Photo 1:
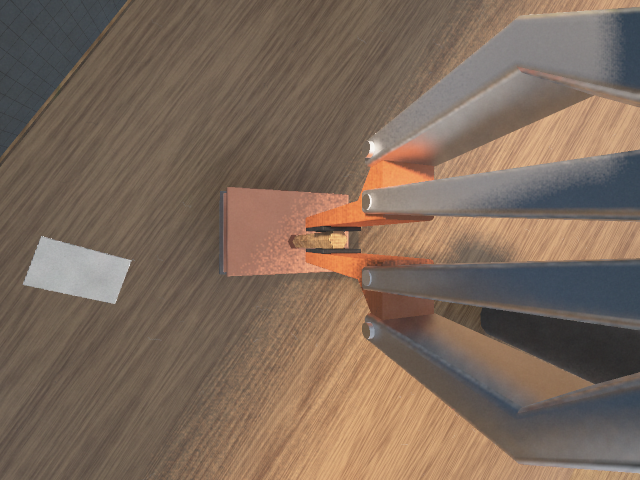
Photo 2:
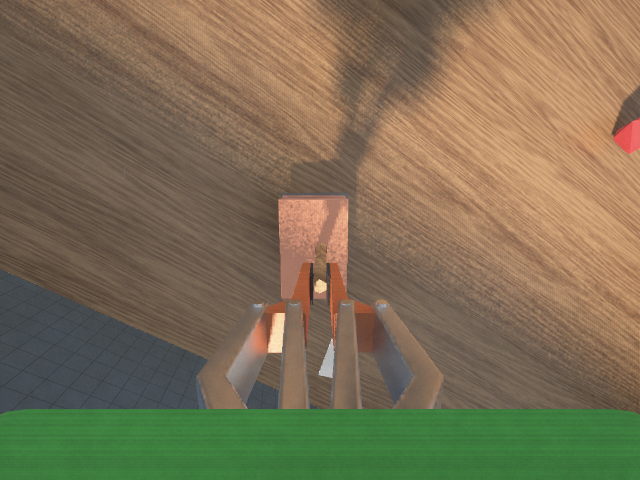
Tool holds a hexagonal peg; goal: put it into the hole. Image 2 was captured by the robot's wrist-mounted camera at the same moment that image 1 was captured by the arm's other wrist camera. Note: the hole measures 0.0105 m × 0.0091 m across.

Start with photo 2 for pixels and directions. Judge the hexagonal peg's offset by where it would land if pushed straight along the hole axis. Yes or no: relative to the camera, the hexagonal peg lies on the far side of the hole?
No
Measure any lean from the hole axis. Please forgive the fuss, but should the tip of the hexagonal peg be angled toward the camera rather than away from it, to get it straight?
No
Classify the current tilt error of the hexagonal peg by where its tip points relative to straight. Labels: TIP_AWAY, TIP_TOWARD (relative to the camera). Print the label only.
TIP_TOWARD
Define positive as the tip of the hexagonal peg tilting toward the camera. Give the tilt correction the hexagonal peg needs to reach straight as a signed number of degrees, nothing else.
-4
